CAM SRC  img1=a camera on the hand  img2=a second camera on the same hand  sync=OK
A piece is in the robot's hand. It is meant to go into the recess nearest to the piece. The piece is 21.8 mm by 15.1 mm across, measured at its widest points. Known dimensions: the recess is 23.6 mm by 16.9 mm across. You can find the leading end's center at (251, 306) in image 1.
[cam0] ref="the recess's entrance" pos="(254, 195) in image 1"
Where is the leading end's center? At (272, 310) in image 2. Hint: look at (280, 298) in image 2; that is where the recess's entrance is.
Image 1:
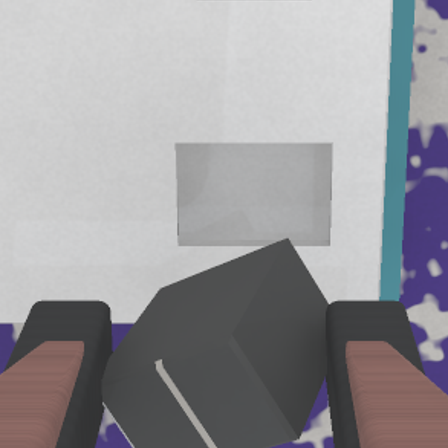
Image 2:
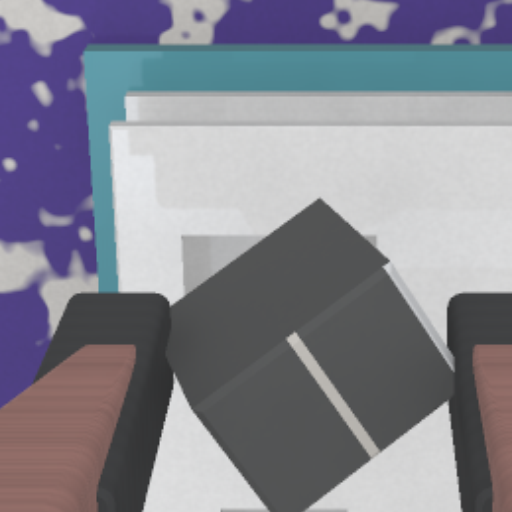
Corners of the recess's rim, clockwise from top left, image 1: (175, 143), (332, 143), (330, 246), (178, 246)
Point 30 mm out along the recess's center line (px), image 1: (254, 286)
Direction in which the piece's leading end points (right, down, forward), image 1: [0.31, -0.41, 0.85]
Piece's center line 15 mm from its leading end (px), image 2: (311, 363)
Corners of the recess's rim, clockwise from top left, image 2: (181, 235), (376, 235), (376, 359), (186, 359)
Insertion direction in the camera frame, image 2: [0.00, -0.30, 0.95]
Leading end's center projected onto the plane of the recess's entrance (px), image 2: (281, 236)
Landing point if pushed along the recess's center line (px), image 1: (252, 245)

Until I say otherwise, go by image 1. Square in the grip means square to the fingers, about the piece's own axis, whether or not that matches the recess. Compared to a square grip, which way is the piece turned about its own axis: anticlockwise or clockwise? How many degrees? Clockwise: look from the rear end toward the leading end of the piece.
32.3° anticlockwise

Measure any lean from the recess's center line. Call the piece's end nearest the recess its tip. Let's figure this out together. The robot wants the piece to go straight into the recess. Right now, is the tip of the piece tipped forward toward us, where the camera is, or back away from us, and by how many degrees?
Forward toward us, 6.3 degrees.

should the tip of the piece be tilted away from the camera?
yes

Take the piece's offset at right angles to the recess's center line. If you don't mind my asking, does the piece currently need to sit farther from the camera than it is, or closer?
closer

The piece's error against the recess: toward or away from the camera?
Away

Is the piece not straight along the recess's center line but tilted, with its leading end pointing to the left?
No

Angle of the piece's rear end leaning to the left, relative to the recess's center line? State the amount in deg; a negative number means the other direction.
18.1

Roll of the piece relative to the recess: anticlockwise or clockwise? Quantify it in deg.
31.3° anticlockwise

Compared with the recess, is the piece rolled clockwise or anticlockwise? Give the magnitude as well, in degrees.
31.3° anticlockwise
